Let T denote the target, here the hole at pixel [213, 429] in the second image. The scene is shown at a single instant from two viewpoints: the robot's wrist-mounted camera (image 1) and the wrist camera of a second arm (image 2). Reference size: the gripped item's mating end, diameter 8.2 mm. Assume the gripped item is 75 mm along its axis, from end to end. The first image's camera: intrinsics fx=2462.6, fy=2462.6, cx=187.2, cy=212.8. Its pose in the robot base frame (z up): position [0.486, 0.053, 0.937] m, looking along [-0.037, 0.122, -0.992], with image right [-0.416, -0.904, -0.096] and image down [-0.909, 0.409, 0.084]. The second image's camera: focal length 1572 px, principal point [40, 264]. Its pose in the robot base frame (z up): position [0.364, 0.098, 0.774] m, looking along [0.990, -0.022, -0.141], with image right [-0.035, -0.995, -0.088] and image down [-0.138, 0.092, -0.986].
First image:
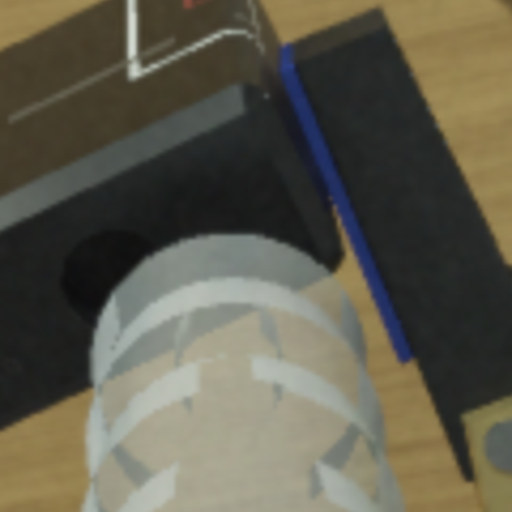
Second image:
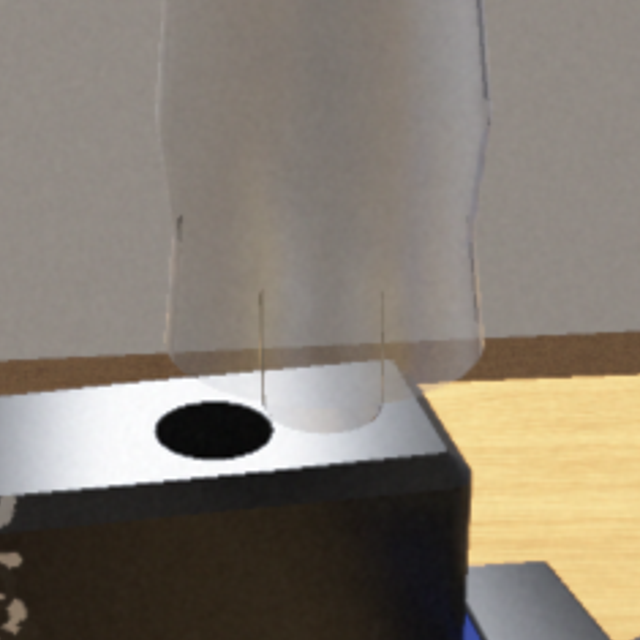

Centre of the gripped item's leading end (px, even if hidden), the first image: [227, 340]
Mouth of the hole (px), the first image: [115, 282]
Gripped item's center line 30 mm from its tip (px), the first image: [240, 497]
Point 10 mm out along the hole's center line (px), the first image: [116, 329]
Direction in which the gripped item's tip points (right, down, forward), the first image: [-0.01, -0.30, 0.95]
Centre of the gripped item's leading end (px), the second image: [322, 406]
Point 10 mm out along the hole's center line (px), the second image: [210, 306]
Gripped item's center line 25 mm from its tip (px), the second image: [320, 48]
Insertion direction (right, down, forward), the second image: [0.07, 0.91, 0.41]
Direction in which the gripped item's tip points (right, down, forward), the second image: [0.07, 0.92, 0.38]
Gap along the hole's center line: 4.9 mm
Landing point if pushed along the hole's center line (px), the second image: [321, 468]
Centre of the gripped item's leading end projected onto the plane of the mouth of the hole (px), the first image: [224, 317]
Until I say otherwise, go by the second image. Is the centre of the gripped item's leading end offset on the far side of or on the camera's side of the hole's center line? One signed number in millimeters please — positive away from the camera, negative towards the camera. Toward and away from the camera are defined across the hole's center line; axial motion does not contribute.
-5.2
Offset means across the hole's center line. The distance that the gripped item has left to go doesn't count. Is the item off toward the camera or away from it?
toward
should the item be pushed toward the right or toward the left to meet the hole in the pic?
toward the left
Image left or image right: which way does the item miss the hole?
Image right
